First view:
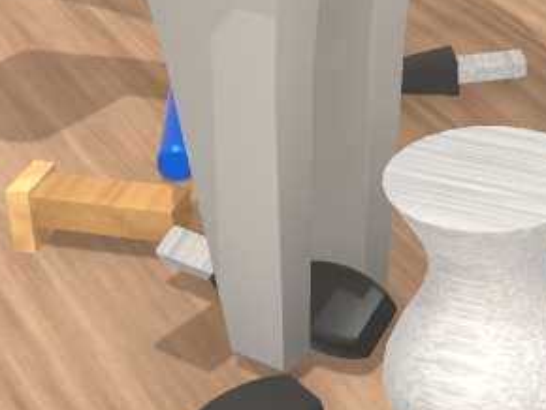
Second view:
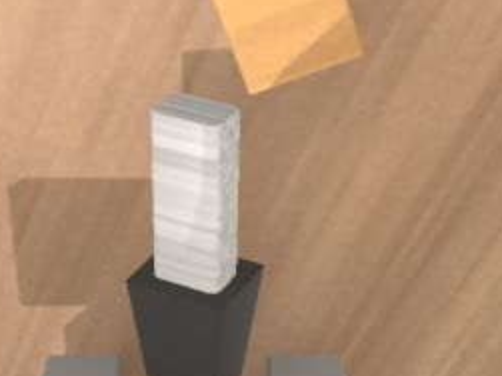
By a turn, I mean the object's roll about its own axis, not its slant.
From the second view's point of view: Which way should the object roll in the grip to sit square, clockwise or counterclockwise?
counterclockwise
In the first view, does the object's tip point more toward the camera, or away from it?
away
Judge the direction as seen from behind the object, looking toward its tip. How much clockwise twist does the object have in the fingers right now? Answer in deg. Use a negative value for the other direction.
-29
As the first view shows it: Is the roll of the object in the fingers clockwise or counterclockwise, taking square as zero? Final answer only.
counterclockwise
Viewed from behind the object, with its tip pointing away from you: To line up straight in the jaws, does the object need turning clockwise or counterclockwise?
clockwise
